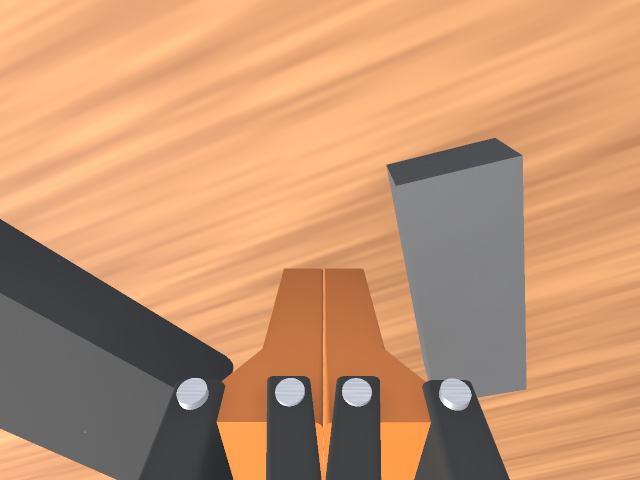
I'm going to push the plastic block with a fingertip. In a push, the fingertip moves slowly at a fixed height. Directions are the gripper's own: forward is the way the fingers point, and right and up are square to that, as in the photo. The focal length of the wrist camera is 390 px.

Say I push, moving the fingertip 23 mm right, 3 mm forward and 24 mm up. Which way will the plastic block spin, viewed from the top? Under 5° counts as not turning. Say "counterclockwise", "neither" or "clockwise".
clockwise
